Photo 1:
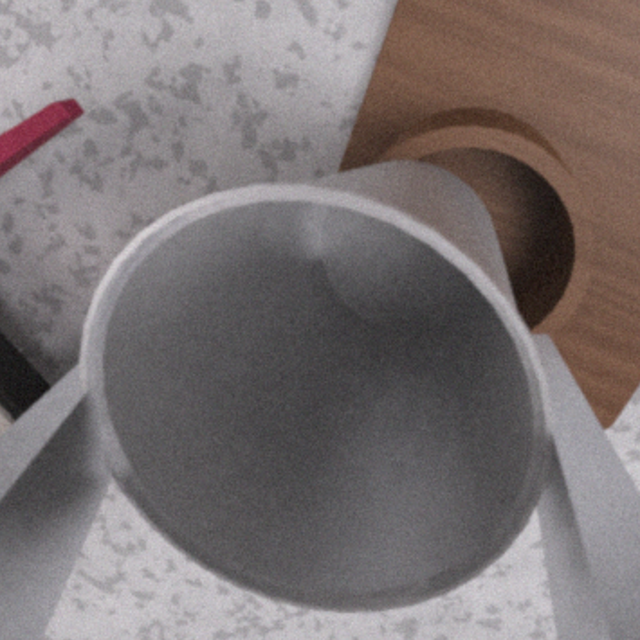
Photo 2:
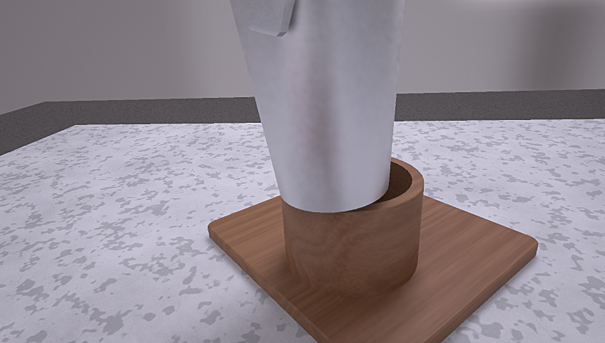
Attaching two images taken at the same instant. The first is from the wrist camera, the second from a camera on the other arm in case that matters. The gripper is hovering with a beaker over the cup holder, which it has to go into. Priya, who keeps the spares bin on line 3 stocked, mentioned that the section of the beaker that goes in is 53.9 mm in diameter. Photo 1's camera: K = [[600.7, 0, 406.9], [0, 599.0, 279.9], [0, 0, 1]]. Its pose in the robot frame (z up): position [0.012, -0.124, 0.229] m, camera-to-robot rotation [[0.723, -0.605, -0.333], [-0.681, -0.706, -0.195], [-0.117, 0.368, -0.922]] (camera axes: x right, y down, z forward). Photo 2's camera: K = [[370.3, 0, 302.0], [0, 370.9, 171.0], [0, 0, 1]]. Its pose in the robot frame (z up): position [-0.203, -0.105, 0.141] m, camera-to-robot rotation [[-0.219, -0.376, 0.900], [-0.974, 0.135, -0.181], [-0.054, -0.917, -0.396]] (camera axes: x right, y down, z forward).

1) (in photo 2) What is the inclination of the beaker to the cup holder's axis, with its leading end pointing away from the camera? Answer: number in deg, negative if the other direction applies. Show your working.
If it were straight, the beaker would be seen about 65° from end-on
It's seen about 63° from end-on
Its tail end leans 65 - 63 = 2° closer to the camera, so its leading end points farther from the camera
=> 2
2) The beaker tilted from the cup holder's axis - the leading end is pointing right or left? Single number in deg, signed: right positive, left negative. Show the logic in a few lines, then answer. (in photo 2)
Leading end at (333, 184)
50 mm back along its center line: (324, 83)
If it were straight, that would be at (330, 82)
The difference has a component of 6.4 px left
At about 2.26 px/mm, that's 6.4 / 2.26 = 2.8 mm
Its tail end leans asin(2.8 / 50) = 3° that way, so its leading end points right
=> 3
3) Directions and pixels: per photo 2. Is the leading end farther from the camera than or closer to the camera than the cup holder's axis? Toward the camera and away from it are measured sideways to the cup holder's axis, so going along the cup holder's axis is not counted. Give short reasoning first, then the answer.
Photo 2: leading end at (333, 184), cup holder at (350, 176)
Photo 1: leading end at (405, 251), cup holder at (465, 254)
Let g be the gap along the axis, d the offset away from photo 2's camera, and s the offset to the right in photo 2
s ≈ -8.8 mm
In photo 2 it looks -3.8 mm out along the axis: 0.91 g + 0.41 d + 0.01 s = -3.8
In photo 1 it looks -17.7 mm across the axis (right is positive): 0.88 d + 0.47 s = -17.7
Solving: g = 2.9 mm, d = -15.4 mm
=> closer
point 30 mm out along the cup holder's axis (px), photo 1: (462, 293)
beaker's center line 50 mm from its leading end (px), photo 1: (368, 315)
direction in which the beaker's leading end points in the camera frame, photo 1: [0.16, -0.33, 0.93]
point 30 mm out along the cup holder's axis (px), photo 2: (350, 122)
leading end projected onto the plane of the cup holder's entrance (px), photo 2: (333, 189)
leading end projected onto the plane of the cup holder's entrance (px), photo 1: (406, 248)
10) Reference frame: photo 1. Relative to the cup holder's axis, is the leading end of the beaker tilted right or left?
right
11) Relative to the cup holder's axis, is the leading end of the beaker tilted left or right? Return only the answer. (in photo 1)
right
